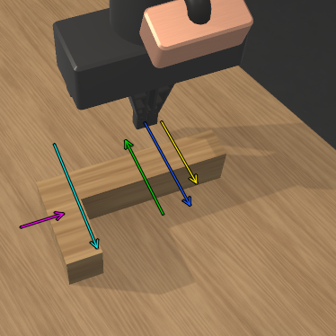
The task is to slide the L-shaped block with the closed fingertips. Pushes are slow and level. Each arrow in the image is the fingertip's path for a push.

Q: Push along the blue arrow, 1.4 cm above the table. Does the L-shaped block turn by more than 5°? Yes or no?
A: Yes
